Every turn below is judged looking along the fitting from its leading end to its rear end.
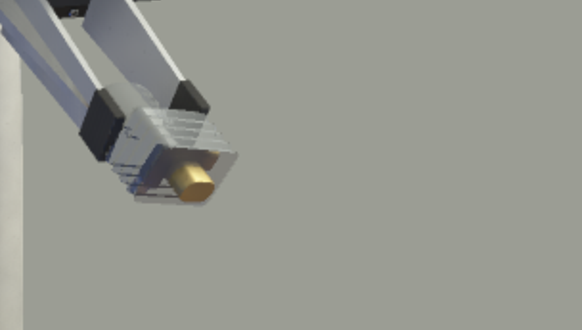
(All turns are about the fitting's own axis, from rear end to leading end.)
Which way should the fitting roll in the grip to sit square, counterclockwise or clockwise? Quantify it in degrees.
counterclockwise, 13°
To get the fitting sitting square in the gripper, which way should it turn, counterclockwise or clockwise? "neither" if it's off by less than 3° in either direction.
counterclockwise
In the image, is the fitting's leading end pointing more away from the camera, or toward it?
toward
